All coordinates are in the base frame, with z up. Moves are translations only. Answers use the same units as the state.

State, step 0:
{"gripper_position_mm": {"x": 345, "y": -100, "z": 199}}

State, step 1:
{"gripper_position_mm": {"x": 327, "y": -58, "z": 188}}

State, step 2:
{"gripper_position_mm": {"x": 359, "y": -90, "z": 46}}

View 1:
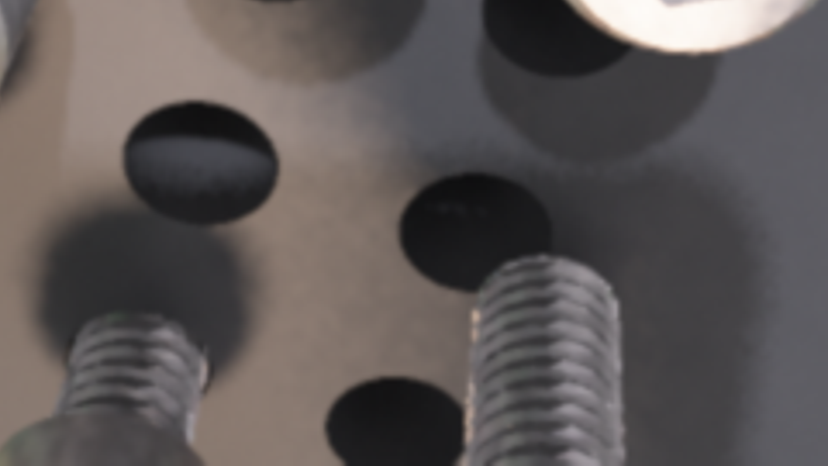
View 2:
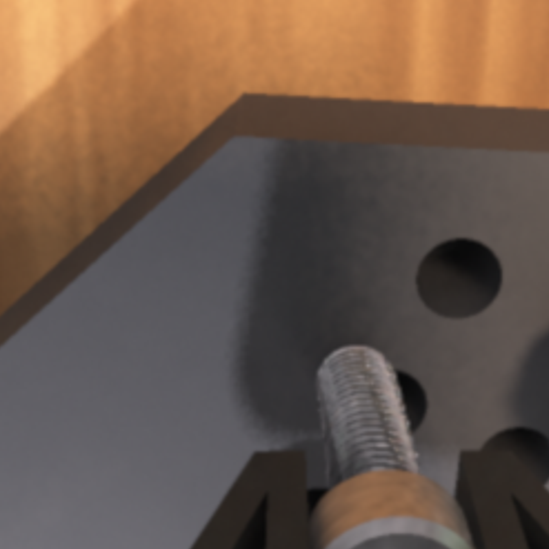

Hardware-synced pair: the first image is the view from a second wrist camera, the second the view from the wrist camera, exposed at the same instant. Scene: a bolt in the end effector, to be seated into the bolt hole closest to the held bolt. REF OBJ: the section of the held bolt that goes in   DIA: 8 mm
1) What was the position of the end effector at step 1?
{"x": 327, "y": -58, "z": 188}

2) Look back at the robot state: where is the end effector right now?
{"x": 359, "y": -90, "z": 46}

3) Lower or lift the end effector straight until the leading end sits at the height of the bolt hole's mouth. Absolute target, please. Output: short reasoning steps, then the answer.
Now at {"x": 359, "y": -90, "z": 46}
Move by {"x": 0, "y": 0, "z": -2}
x: 359 + 0 = 359
y: -90 + 0 = -90
z: 46 - 2 = 44
Answer: {"x": 359, "y": -90, "z": 44}

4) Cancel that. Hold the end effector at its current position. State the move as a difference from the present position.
{"x": 0, "y": 0, "z": 0}
